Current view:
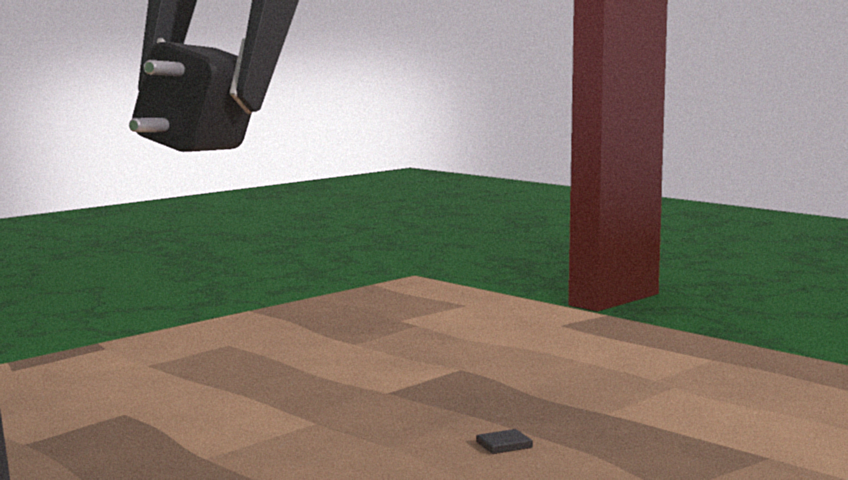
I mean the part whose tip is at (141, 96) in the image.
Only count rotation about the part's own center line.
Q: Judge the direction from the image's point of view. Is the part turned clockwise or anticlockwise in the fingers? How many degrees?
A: Clockwise, 17.8°
